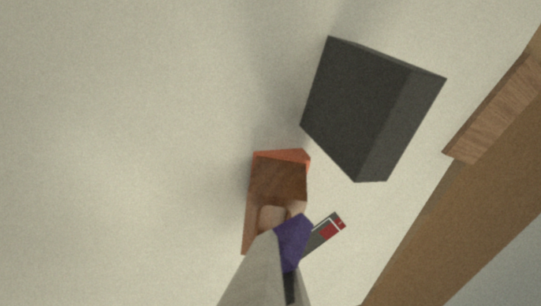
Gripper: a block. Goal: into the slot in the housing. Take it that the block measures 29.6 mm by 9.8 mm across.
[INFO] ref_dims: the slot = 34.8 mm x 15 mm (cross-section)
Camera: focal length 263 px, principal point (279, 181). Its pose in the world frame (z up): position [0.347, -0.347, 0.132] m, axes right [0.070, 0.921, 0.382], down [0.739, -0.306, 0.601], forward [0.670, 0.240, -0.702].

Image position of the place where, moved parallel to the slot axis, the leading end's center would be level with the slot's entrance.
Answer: (288, 216)
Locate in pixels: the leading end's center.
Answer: (288, 228)
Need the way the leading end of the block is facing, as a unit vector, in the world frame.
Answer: [0.17, 0.67, -0.72]
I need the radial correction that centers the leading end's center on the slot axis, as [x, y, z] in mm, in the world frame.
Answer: [11.6, -10.4, -3.6]
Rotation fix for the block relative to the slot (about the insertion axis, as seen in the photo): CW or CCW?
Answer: CCW
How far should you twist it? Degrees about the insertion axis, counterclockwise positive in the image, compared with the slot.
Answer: +34
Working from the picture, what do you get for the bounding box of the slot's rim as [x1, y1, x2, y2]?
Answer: [254, 206, 289, 251]
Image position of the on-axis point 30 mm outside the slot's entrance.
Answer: (265, 277)
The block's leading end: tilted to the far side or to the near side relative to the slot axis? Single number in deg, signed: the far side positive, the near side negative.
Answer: +2
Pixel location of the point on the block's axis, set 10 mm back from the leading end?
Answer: (281, 242)
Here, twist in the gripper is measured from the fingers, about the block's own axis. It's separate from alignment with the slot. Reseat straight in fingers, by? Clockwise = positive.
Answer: +13°
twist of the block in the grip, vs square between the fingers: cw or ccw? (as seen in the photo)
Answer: ccw
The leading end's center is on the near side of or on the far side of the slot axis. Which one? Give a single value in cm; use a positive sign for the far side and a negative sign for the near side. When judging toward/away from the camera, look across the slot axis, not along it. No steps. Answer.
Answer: -1.3
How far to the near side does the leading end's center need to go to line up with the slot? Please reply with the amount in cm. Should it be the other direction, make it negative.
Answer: -1.3
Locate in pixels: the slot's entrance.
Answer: (270, 230)
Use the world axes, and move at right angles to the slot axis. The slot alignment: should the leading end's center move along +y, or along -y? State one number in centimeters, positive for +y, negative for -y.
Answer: -1.0
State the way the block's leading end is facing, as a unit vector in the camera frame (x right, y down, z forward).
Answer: [0.35, -0.52, 0.78]
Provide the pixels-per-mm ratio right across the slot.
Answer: 1.7
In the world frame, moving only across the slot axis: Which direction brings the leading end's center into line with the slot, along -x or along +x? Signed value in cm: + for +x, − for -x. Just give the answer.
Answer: +1.2
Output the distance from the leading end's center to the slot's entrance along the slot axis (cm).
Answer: 1.0 cm
